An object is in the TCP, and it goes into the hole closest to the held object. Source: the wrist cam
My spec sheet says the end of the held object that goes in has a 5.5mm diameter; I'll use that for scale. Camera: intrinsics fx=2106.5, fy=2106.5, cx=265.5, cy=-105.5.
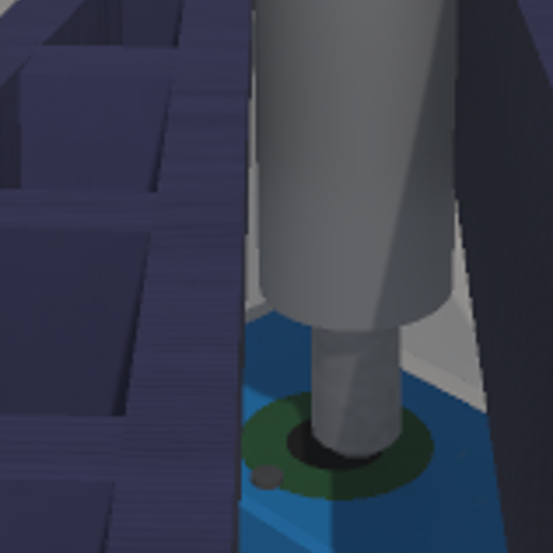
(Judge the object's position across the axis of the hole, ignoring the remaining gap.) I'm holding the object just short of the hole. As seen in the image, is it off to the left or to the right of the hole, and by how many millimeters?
To the right, 1.3 mm
